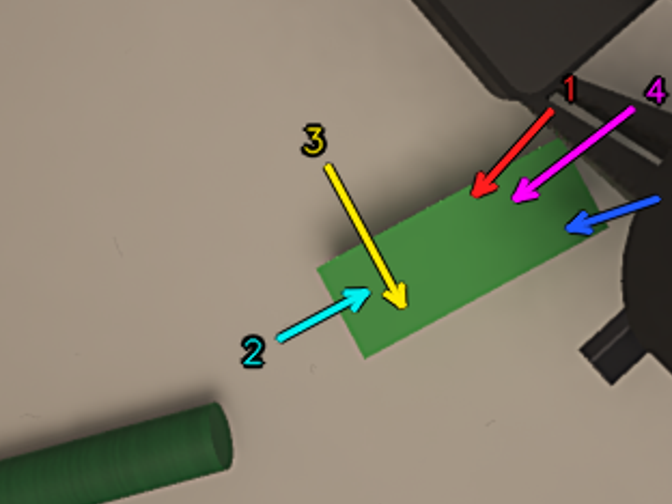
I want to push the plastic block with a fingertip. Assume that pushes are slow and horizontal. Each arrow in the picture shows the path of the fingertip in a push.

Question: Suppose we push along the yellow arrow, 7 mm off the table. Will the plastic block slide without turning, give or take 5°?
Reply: No
